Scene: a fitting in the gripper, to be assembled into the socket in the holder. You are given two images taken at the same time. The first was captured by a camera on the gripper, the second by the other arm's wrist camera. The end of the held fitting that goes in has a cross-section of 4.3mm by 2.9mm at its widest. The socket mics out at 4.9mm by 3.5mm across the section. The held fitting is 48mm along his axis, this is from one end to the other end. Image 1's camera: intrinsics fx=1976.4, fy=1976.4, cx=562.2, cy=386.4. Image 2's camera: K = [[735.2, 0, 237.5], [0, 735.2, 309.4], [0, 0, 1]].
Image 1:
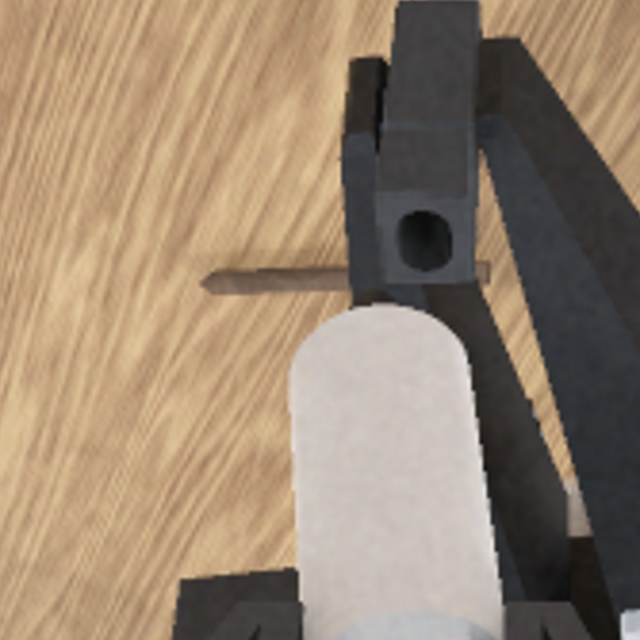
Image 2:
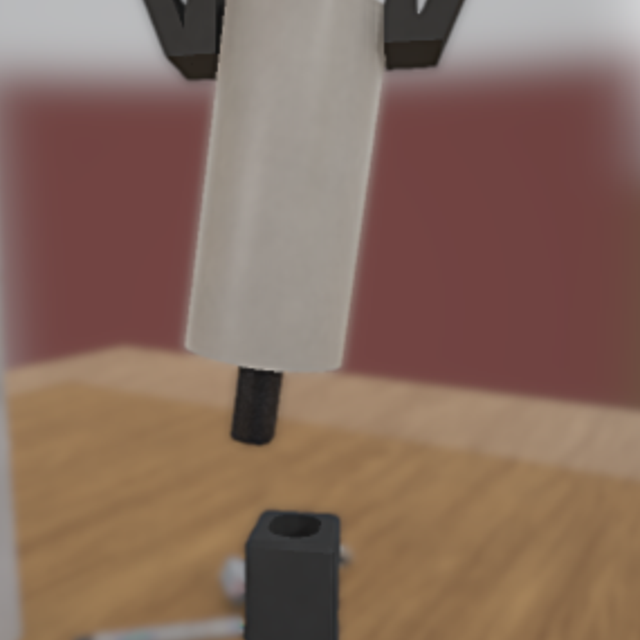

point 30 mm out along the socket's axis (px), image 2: [298, 85]
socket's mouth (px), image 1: [424, 241]
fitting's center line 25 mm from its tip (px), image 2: [301, 64]
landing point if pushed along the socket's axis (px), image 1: [380, 252]
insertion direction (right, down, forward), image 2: [0.00, 1.00, 0.04]

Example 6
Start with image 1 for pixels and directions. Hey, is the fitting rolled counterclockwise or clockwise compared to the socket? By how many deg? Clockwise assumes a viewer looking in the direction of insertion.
clockwise, 2°
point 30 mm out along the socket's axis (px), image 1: [394, 600]
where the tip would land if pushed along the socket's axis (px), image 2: [252, 526]

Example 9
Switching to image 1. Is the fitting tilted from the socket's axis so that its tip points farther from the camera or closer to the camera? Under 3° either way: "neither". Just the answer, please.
neither
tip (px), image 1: [373, 314]
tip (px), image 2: [252, 437]
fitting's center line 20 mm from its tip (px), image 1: [397, 562]
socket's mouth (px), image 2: [294, 525]

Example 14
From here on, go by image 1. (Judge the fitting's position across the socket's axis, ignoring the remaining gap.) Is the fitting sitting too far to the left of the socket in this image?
Yes

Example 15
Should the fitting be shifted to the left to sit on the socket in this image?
No
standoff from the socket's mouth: 6.1 mm
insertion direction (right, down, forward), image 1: [0.00, -0.67, 0.74]

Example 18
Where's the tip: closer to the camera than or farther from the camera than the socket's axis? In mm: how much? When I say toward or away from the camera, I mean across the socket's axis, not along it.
farther, 1.2 mm

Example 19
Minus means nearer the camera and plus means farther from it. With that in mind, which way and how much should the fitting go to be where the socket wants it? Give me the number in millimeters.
-1.2 mm

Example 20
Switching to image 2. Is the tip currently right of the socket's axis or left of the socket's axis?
left

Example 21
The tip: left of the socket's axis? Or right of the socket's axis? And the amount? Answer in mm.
left, 2.9 mm
